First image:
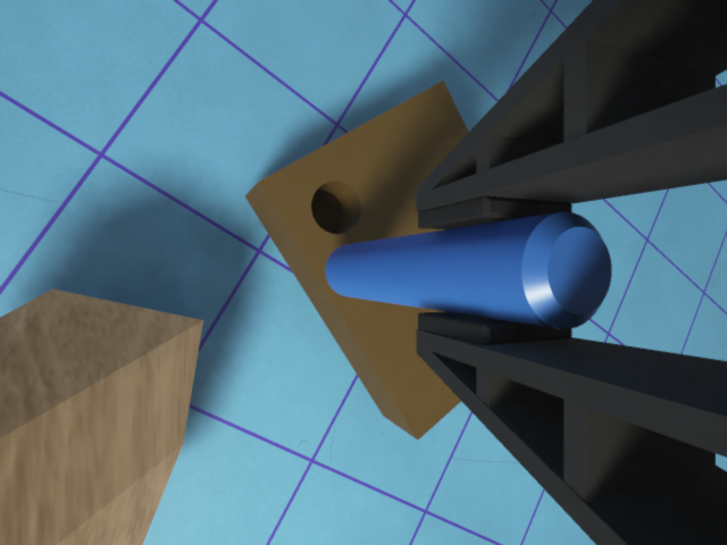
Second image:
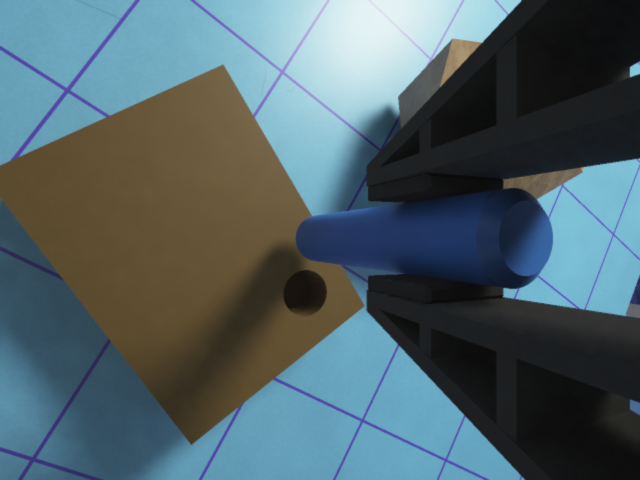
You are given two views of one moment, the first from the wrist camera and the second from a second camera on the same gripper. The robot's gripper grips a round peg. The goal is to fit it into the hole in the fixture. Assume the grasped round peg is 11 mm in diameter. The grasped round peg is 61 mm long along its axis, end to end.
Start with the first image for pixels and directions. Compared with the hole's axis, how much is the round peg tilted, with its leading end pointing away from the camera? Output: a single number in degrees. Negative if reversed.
0
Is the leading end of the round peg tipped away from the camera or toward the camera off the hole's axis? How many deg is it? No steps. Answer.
0°
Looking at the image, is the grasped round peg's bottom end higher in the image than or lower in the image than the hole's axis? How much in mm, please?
lower, 14.0 mm
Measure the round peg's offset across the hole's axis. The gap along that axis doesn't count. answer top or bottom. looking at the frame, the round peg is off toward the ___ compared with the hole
bottom
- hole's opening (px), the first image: (337, 207)
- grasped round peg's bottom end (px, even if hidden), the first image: (348, 270)
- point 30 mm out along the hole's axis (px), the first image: (395, 184)
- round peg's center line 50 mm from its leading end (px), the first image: (503, 270)
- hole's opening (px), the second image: (305, 293)
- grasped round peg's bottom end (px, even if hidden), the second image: (315, 238)
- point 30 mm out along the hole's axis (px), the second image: (360, 312)
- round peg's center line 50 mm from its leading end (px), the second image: (457, 238)
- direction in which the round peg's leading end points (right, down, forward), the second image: [-0.40, 0.00, 0.92]
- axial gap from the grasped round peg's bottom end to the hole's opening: 6.9 mm
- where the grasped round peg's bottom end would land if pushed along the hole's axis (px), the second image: (305, 238)
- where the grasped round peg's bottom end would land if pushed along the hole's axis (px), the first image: (337, 270)
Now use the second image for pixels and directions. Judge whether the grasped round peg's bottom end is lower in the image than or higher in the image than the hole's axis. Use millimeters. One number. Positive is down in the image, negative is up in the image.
-14.0
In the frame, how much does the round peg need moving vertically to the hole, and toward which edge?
14.0 mm, toward the bottom edge
